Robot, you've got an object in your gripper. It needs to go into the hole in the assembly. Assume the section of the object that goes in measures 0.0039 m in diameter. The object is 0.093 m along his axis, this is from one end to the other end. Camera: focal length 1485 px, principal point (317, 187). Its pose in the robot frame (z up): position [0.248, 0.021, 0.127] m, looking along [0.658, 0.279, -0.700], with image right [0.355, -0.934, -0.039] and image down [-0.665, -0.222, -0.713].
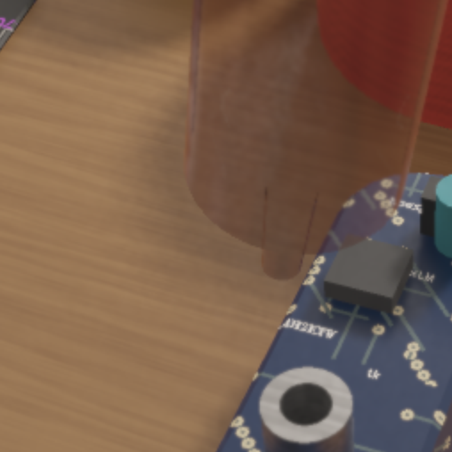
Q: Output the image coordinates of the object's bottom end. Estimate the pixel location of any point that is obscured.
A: (281, 264)

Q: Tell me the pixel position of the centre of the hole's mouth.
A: (305, 404)

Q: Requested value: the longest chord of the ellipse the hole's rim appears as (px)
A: 54 px

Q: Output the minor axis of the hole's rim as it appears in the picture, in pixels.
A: 43 px

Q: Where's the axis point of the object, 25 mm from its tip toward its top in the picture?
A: (314, 34)

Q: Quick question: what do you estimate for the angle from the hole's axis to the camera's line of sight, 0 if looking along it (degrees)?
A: 37°

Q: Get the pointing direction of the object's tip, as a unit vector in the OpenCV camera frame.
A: [-0.11, 0.65, 0.75]

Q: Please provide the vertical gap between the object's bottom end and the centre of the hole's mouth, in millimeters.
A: 17 mm

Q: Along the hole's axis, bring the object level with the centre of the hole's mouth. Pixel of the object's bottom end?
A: (292, 397)

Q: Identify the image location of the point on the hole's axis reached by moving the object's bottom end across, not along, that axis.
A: (296, 270)

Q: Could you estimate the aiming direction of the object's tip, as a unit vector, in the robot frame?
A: [0.03, 0.16, -0.99]

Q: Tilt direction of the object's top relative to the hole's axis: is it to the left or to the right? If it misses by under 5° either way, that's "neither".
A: right

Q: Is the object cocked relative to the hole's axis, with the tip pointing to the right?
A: no

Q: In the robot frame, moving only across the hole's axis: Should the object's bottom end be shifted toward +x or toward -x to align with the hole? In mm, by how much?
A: 0 mm

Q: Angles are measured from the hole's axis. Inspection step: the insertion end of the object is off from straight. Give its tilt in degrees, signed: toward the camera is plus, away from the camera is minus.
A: -5°

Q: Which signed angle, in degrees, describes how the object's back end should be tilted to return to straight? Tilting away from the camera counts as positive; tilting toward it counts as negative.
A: +5°

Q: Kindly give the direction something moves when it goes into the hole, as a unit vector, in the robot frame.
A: [0.00, 0.00, -1.00]

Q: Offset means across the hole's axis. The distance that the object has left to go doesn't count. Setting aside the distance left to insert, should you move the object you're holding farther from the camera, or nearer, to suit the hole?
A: Nearer

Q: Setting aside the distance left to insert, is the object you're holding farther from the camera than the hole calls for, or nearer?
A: Farther

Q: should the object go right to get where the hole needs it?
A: yes

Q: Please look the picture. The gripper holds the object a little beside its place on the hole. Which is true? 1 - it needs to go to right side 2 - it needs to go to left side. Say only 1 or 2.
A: 1
